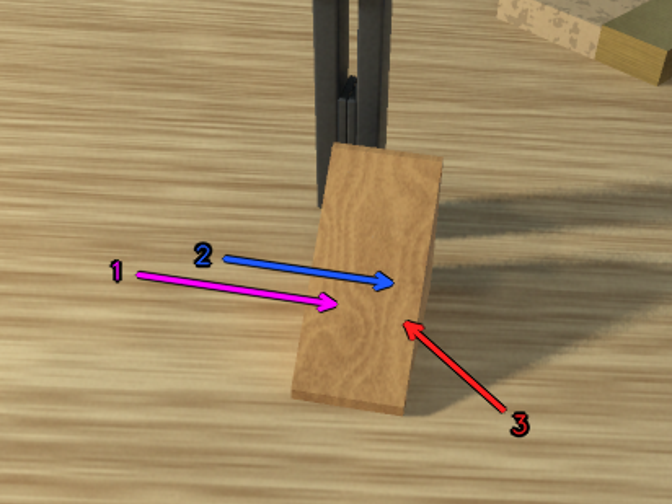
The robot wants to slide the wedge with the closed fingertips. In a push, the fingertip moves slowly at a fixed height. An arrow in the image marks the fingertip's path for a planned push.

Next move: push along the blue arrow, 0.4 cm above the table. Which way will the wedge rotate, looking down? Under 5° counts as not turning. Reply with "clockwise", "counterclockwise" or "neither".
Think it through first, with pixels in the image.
The push goes from (225, 258) to (390, 283).
In the image, it goes mostly right.
The center of mass is at (372, 278). Projected to the push's height, it's at (371, 307).
The push's line passes above the center of mass.
Pushing right, above the center of mass, turns it clockwise.
Answer: clockwise
